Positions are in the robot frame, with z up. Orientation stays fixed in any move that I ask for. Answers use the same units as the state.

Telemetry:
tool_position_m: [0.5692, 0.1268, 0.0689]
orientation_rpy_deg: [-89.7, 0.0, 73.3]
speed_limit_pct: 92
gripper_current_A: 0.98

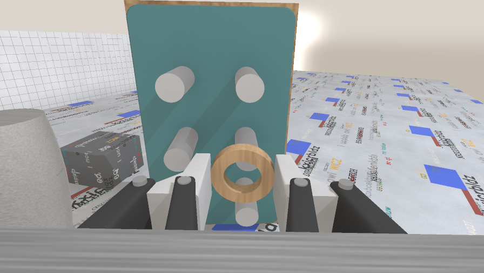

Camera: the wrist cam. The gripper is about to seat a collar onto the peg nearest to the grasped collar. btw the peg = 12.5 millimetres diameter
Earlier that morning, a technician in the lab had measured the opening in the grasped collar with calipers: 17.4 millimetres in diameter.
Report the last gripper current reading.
0.98 A
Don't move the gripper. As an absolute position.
[0.5692, 0.1268, 0.0689]
